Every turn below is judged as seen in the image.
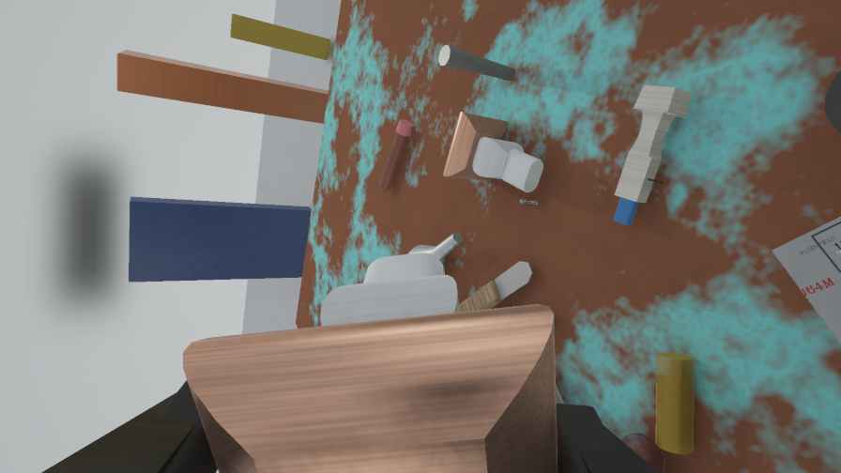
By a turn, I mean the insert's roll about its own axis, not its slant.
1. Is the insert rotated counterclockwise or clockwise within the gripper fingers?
Counterclockwise
